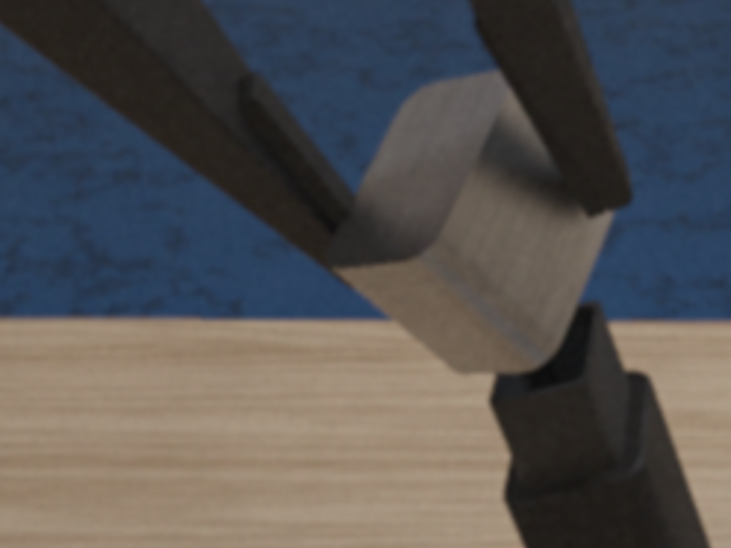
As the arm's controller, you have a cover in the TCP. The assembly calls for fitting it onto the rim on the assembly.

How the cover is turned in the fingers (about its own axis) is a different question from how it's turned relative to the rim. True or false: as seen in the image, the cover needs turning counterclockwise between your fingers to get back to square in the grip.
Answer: True

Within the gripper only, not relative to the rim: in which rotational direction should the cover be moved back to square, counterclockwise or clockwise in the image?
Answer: Counterclockwise

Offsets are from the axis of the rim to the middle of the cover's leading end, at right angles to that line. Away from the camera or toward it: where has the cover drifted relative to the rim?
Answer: Toward it

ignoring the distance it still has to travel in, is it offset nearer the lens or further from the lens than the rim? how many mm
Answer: nearer the lens, 4 mm

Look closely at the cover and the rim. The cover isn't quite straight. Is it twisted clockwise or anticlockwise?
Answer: clockwise

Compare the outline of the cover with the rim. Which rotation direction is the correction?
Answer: Counterclockwise

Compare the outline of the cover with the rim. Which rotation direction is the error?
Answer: Clockwise

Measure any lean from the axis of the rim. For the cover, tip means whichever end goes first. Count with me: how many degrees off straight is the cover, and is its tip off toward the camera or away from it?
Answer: 14 degrees, away from the camera.

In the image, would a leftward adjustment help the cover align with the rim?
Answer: Yes

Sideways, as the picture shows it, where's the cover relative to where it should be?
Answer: Too far right

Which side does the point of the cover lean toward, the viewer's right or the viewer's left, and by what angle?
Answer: The viewer's right, 20°

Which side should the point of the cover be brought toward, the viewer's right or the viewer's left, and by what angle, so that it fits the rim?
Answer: The viewer's left, 20°
